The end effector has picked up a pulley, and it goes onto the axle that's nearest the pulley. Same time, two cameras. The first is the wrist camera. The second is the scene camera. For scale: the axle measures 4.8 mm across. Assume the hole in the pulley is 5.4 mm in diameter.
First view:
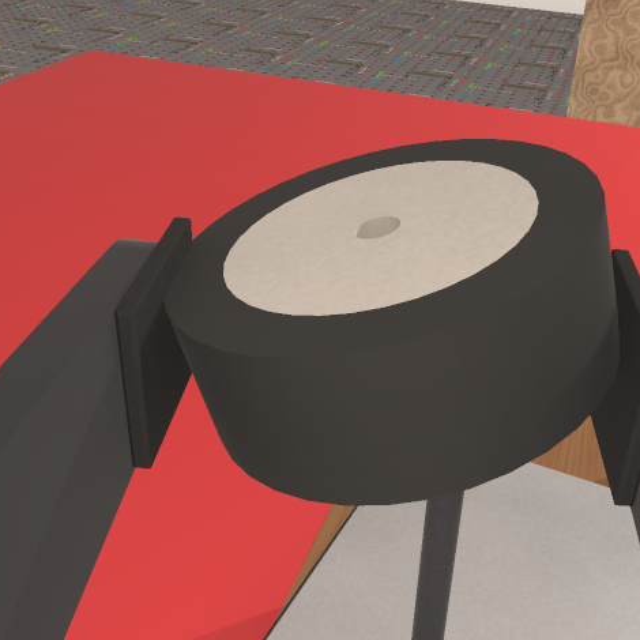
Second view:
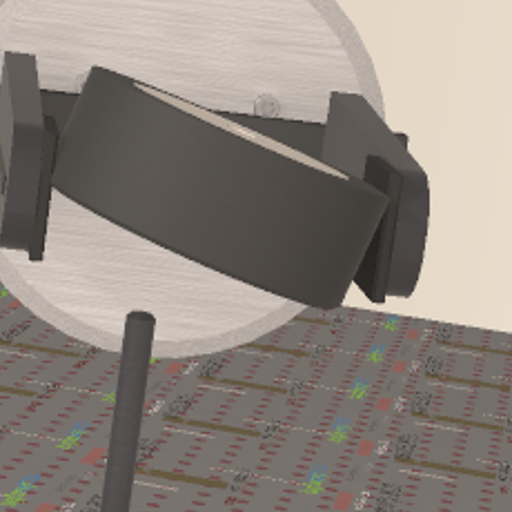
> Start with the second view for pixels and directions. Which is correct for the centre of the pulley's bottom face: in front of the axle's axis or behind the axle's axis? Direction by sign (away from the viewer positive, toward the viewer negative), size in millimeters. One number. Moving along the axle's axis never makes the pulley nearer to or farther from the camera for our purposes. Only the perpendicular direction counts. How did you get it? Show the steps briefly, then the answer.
The second view: leading end at [190, 243], axle at [141, 312]
The first view: leading end at [413, 363], axle at [449, 463]
Let g be the gap along the axis, d the offset away from the second view's camera, and s the offset to the right in the second view
s ≈ 6.0 mm
In the second view it looks 11.8 mm out along the axis: 0.98 g + 0.18 d = 11.8
In the first view it looks 11.5 mm out along the axis: 0.77 g - 0.64 d = 11.5
Solving: g = 12.6 mm, d = -2.9 mm
Answer: -2.9
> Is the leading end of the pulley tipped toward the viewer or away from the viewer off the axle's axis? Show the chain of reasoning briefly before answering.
If it were straight, the pulley would be seen about 81° from end-on
It's seen about 85° from end-on
Its top leans 85 - 81 = 4° away from the viewer, so its leading end points toward the viewer
Answer: toward
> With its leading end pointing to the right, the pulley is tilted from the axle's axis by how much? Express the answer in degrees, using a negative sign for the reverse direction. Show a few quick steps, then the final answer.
Leading end at [190, 243]
10 mm back along its center line: [216, 184]
If it were straight, that would be at [198, 180]
The difference has a component of 18.2 px to the right
At about 6.48 px/mm, that's 18.2 / 6.48 = 2.8 mm
Its top leans asin(2.8 / 10) = 16° that way, so its leading end points to the left
Answer: -16
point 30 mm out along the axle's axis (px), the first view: [475, 254]
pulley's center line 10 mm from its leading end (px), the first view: [395, 295]
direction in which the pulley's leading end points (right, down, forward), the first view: [0.23, 0.84, 0.49]
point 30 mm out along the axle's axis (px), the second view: [167, 125]
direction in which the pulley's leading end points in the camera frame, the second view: [-0.40, 0.91, 0.12]
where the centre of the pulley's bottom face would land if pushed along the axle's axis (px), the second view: [179, 321]
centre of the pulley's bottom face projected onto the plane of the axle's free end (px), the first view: [406, 442]
